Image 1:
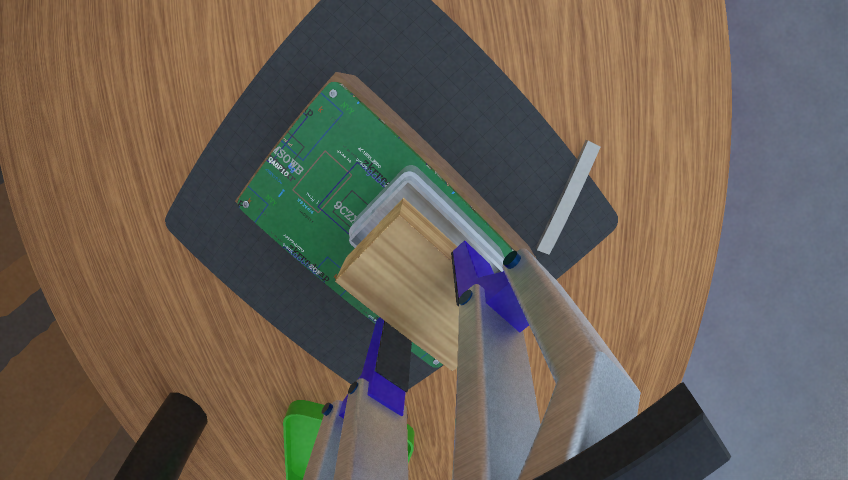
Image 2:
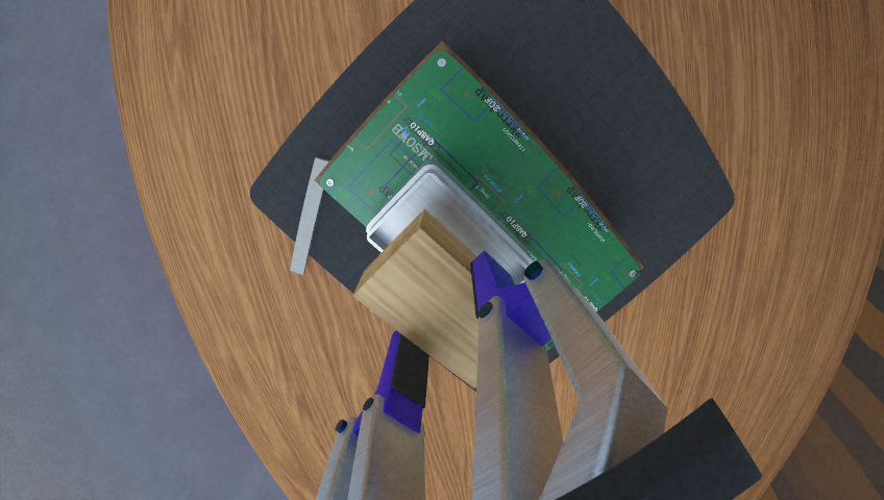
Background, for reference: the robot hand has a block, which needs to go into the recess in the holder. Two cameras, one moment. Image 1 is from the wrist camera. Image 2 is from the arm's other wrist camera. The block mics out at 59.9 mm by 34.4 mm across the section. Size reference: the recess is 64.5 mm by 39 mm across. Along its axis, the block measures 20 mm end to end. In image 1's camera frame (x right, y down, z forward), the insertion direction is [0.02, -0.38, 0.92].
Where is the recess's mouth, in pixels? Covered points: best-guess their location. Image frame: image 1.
(429, 258)
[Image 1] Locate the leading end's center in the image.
(429, 276)
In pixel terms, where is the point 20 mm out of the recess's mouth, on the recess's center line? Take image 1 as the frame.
(428, 278)
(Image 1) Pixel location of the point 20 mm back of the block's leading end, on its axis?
(429, 302)
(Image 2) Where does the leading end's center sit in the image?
(450, 290)
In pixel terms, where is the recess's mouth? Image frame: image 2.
(451, 256)
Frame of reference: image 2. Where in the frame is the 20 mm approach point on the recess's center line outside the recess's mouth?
(451, 276)
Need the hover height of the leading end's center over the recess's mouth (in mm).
25.0 mm
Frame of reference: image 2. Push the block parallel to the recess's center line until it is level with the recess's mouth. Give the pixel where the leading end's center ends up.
(450, 263)
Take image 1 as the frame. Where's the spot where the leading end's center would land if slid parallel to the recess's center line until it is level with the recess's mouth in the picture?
(429, 251)
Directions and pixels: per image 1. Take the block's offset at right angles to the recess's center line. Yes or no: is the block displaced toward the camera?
Yes
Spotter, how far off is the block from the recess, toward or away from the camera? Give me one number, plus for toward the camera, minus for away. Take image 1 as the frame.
+3.7 mm
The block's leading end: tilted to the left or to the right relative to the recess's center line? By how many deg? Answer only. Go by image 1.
0°
